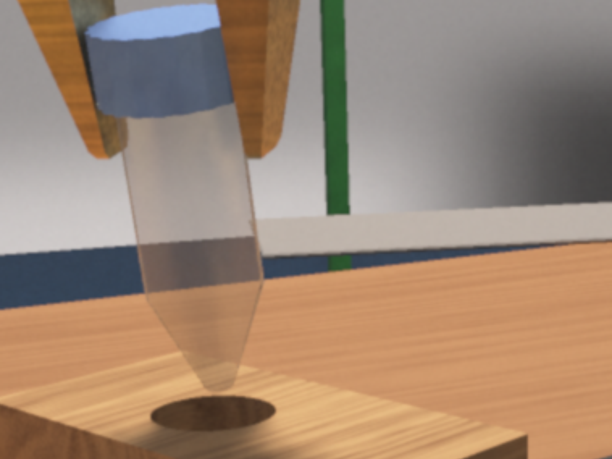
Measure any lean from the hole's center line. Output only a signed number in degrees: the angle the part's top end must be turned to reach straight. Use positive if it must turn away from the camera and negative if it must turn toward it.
9
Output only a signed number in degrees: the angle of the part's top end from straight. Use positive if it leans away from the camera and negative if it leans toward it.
-9
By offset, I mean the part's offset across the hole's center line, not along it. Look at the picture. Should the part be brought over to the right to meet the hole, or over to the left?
left
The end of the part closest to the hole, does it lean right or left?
It leans right.
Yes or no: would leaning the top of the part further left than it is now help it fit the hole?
no
